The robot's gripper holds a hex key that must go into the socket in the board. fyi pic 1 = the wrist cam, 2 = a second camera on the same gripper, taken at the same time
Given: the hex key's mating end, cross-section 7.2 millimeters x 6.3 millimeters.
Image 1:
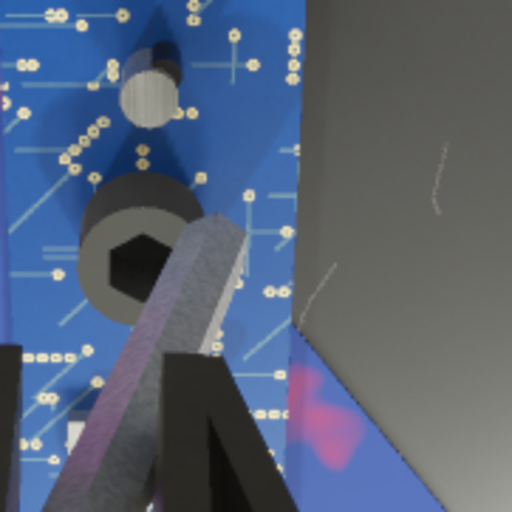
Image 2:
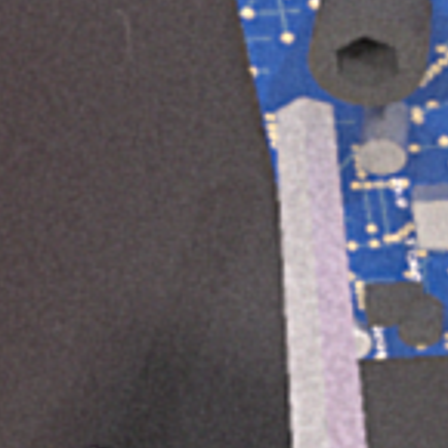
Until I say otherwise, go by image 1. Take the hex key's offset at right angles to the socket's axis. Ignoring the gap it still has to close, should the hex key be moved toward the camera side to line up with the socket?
No
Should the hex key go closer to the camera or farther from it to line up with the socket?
Farther
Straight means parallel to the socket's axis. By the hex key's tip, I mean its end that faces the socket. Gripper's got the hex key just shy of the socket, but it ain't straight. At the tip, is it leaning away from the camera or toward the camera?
Away
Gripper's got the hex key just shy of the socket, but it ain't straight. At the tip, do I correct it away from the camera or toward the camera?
Toward
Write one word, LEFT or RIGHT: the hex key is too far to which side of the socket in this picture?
RIGHT
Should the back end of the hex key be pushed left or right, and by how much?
Right, 10°
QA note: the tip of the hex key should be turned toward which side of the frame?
Left
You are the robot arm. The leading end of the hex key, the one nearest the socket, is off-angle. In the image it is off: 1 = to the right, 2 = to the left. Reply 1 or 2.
1
